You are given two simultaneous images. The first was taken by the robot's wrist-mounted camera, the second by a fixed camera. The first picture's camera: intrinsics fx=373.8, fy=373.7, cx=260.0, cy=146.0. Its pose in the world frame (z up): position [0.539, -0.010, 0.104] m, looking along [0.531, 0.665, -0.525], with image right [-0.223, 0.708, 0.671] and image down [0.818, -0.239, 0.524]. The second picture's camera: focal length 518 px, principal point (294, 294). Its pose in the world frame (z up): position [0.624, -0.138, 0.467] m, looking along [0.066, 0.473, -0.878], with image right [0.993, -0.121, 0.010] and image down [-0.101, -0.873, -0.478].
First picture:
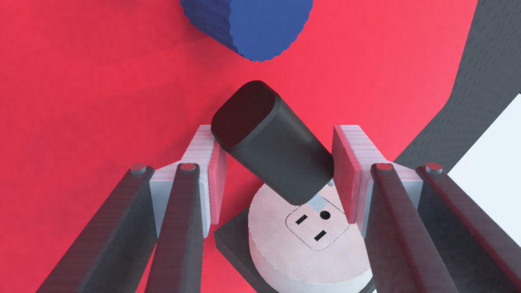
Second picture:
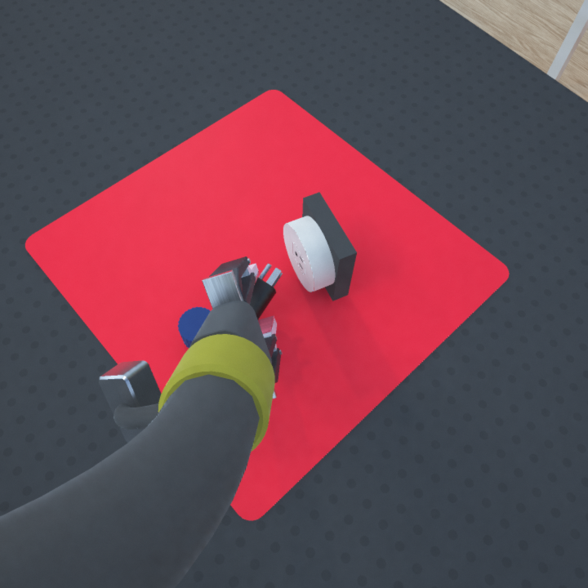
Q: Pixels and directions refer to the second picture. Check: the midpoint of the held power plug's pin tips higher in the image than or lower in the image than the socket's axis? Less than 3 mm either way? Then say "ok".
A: ok
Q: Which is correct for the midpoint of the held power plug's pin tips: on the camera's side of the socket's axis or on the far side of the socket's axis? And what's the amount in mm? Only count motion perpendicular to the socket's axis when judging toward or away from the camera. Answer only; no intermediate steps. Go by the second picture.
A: Camera's side, 0.1 mm
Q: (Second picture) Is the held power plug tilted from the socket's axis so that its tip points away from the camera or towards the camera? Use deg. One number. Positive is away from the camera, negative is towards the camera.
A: -3
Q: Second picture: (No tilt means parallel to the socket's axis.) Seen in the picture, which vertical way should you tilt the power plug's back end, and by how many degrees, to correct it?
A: Up, 35°
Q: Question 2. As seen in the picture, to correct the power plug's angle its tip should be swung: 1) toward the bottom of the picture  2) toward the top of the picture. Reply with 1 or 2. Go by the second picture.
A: 1
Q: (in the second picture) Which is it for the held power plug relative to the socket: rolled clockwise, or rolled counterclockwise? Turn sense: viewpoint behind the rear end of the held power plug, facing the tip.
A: Clockwise
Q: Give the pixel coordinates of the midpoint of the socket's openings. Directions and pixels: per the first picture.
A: (317, 221)
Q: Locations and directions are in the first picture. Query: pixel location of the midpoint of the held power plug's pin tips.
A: (323, 191)
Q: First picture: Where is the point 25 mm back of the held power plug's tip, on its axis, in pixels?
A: (296, 164)
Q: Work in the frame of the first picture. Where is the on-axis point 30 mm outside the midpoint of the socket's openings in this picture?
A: (324, 184)
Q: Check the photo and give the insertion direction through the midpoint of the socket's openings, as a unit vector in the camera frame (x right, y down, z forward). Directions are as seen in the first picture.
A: [0.00, 0.70, 0.71]
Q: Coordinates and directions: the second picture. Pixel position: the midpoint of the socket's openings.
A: (298, 258)
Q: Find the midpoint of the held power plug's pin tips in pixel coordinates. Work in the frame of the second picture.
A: (275, 267)
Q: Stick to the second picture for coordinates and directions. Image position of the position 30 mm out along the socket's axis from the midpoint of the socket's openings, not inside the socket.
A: (270, 269)
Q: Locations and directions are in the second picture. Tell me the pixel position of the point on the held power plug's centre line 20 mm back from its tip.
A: (263, 285)
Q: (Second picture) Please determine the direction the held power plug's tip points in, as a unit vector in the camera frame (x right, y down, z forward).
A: [0.55, -0.83, 0.10]
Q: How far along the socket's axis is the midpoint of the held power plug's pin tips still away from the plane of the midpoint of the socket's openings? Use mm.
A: 25.1 mm
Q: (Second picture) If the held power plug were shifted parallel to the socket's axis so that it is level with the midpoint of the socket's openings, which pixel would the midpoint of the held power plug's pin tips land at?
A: (298, 258)
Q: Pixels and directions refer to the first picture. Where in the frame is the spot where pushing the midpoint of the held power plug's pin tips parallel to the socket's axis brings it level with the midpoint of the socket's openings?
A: (317, 221)
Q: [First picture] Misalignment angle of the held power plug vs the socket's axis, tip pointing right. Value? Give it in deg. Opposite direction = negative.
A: +32
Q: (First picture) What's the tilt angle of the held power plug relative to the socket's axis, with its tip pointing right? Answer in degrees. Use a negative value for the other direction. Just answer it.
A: +32
